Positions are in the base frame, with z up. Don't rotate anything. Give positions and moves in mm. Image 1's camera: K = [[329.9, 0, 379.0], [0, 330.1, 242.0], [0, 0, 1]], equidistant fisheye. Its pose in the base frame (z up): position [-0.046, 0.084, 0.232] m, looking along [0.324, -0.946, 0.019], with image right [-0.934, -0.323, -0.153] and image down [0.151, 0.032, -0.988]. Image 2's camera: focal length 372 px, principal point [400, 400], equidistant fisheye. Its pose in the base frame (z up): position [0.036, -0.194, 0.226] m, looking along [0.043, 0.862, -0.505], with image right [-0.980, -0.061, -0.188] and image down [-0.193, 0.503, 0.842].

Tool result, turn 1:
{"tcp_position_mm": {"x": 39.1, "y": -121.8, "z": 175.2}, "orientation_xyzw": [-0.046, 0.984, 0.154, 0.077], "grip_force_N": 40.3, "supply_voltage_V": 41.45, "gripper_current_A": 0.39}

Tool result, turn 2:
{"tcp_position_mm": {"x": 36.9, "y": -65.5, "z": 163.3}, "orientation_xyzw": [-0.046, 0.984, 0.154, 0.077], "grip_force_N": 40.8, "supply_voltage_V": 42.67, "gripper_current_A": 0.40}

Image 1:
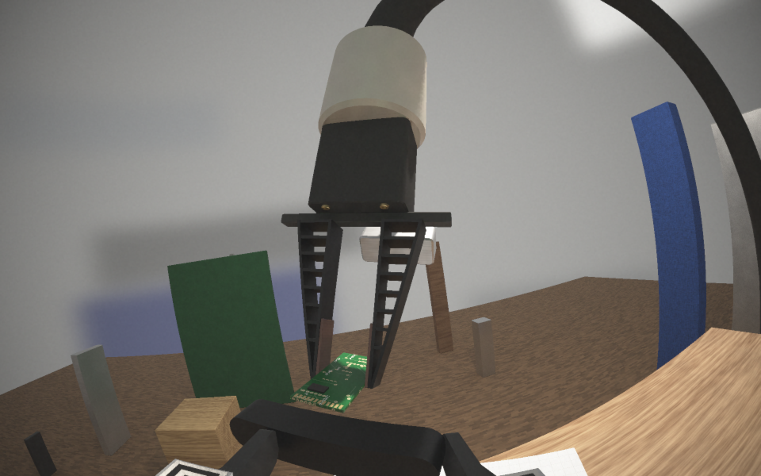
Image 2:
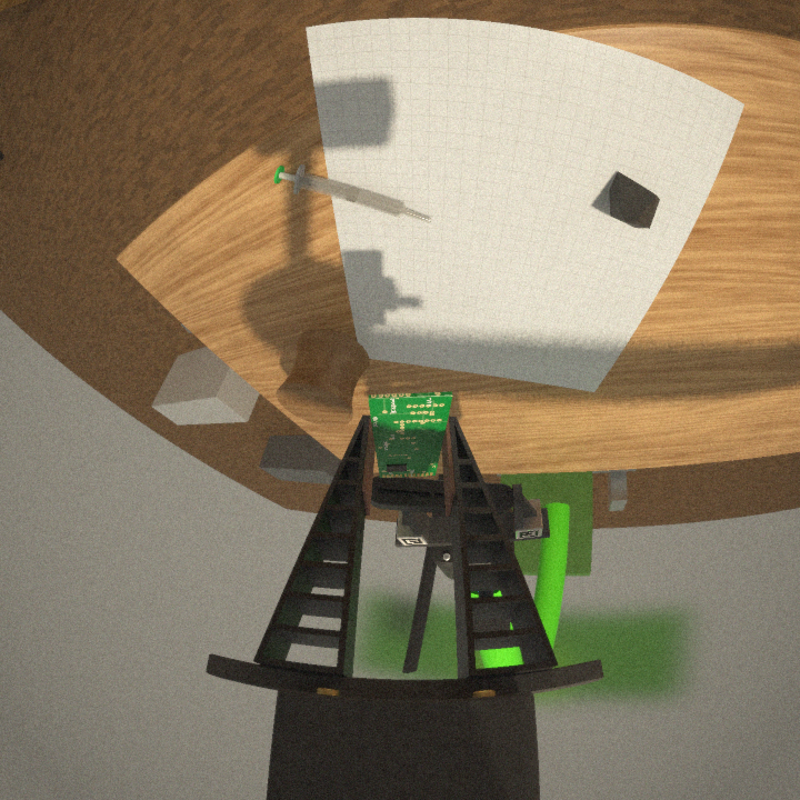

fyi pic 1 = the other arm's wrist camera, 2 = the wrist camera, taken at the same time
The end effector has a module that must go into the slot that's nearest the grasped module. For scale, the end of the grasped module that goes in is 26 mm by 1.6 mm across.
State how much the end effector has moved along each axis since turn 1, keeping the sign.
{"x": -2.2, "y": 56.3, "z": -11.9}
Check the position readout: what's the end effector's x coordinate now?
36.9
